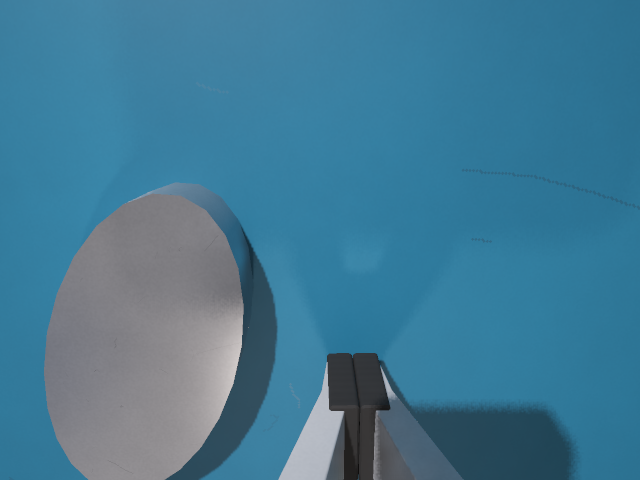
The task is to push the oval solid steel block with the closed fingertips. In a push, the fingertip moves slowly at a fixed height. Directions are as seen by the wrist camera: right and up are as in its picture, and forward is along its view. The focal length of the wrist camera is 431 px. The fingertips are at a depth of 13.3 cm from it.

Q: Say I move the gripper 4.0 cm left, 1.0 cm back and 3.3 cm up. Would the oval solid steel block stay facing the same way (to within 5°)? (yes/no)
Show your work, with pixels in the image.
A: The push goes from (351, 386) to (212, 283).
In the image, it goes mostly left.
The center of mass is at (153, 342).
The push's line passes above the center of mass.
Pushing left, above the center of mass, turns it counterclockwise.
Answer: no
